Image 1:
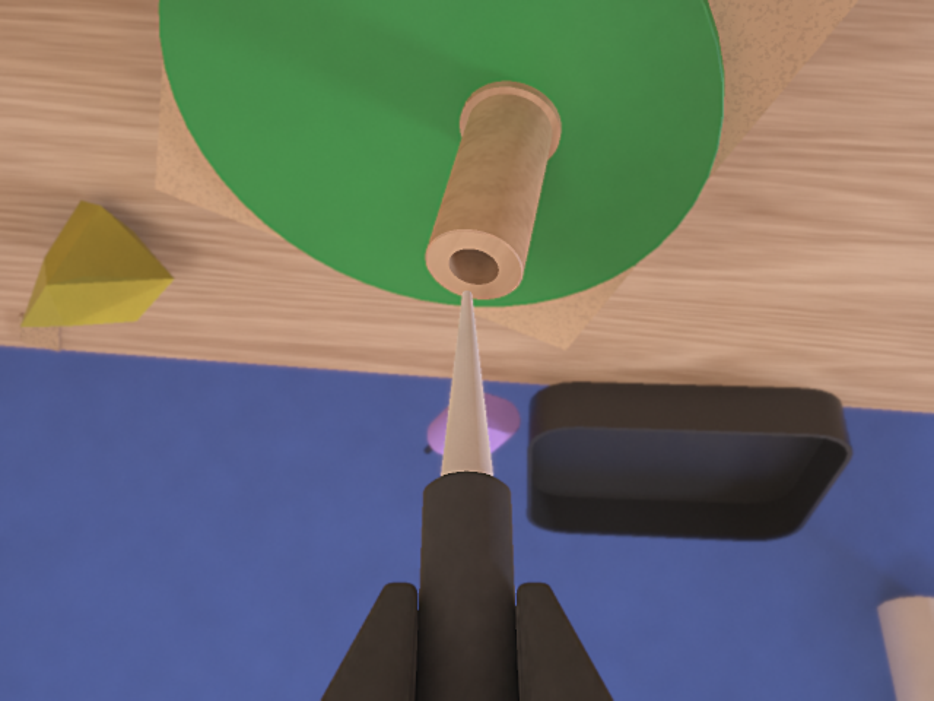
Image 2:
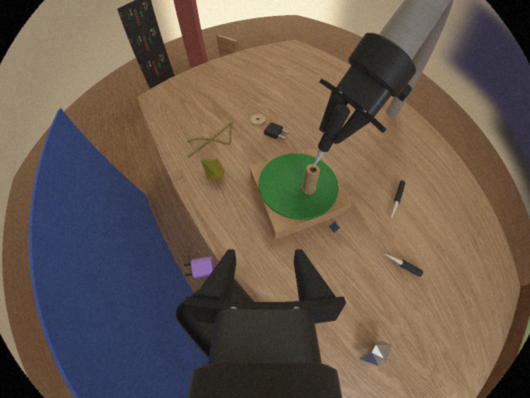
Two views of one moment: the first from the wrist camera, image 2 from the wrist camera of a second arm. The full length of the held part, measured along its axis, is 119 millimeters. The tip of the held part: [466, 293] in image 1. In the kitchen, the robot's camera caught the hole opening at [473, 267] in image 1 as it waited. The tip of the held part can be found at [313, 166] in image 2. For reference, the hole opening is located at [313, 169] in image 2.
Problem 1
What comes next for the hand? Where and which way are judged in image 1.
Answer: Tilt the held part's rear end 11° left, pivoting on its tip. Move the held part 1.4 mm toward the camera. Then guide it straight in.
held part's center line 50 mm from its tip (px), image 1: [466, 499]
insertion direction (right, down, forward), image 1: [0.19, -0.78, 0.59]
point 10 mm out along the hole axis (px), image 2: [314, 165]
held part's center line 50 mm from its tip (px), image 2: [323, 146]
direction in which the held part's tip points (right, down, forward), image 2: [-0.07, 0.38, 0.92]
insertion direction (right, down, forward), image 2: [0.05, 0.52, 0.85]
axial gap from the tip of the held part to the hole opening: 6.9 mm
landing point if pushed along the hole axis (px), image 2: [312, 169]
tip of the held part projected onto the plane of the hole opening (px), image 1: [472, 271]
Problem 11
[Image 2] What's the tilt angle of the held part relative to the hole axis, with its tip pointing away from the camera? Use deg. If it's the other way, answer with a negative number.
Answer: 6
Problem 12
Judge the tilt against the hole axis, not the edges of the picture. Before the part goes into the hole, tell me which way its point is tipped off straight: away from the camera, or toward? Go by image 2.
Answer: Away
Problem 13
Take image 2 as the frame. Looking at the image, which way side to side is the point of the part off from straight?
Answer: Left
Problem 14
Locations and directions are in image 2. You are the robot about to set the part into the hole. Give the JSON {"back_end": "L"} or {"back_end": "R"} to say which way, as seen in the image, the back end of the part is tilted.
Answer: {"back_end": "R"}
